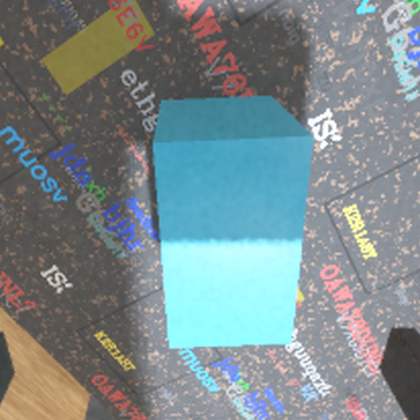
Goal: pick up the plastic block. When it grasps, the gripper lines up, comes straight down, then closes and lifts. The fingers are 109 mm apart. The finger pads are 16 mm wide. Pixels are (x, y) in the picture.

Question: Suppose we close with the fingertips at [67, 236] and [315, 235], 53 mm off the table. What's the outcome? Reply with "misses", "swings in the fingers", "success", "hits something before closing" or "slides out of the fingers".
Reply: success
